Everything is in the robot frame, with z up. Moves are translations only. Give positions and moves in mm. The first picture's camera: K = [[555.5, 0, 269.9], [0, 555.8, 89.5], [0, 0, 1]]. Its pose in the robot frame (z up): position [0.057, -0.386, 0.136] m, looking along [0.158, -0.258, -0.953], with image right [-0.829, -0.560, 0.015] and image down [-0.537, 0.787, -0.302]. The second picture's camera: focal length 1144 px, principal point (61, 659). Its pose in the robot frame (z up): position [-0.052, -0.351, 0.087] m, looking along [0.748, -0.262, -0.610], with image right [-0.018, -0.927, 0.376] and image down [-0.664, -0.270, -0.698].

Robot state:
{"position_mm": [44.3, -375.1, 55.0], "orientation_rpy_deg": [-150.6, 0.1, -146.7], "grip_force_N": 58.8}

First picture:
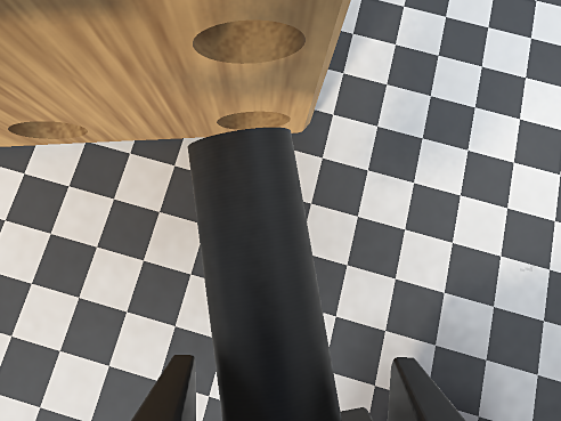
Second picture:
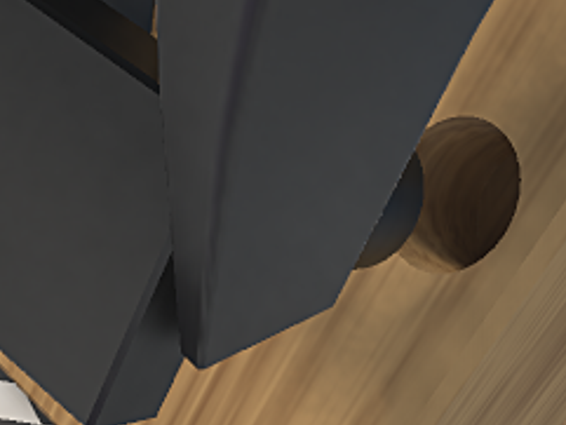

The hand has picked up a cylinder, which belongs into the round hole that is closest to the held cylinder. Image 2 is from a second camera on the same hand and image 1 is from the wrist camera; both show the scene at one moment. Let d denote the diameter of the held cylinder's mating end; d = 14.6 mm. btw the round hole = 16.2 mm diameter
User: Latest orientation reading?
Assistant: [-150.6, 0.1, -146.7]
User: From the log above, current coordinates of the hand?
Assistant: [44.3, -375.1, 55.0]
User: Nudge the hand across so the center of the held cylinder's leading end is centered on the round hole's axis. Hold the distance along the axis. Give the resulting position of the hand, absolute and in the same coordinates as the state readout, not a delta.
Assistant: [42.8, -376.3, 57.1]
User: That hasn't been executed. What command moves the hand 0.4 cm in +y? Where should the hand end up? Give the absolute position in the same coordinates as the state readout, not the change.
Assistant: [44.3, -371.1, 55.0]
